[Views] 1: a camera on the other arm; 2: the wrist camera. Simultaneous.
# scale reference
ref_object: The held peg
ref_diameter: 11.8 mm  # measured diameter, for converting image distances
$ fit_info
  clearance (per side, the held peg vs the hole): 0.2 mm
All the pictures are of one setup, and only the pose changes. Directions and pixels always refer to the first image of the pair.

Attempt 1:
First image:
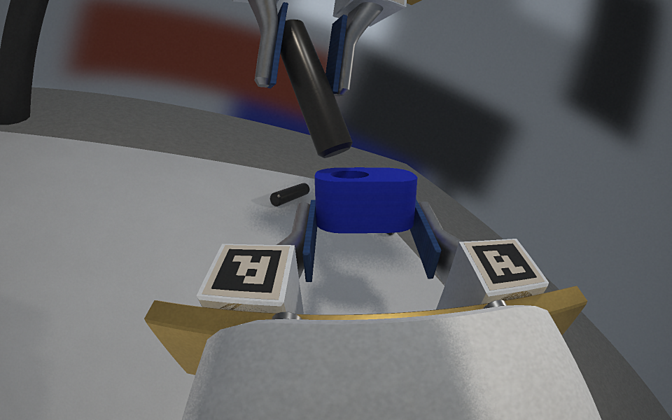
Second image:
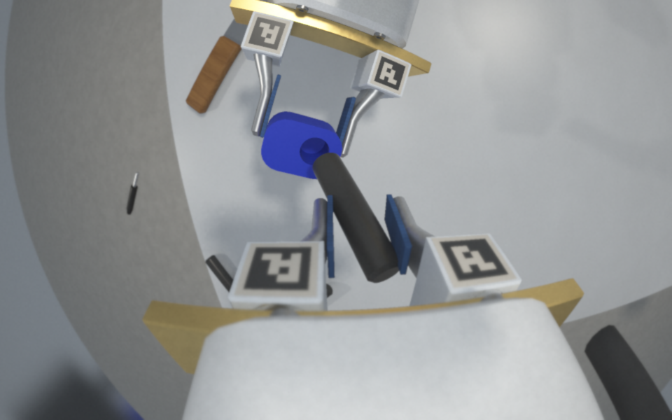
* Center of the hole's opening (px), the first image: (349, 174)

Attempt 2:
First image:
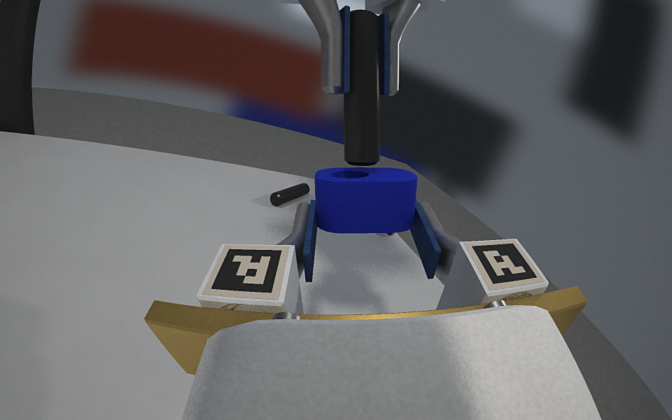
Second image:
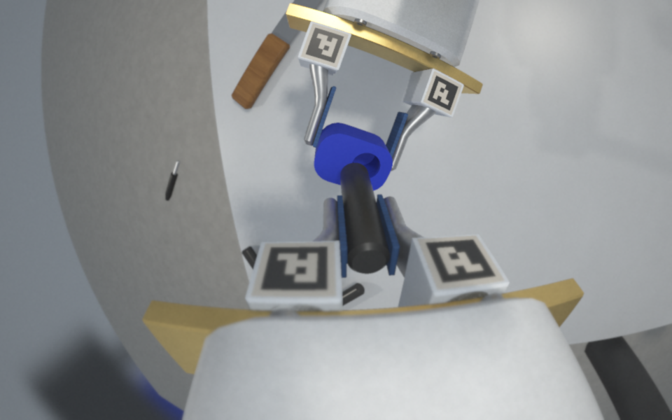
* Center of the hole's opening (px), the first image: (349, 174)
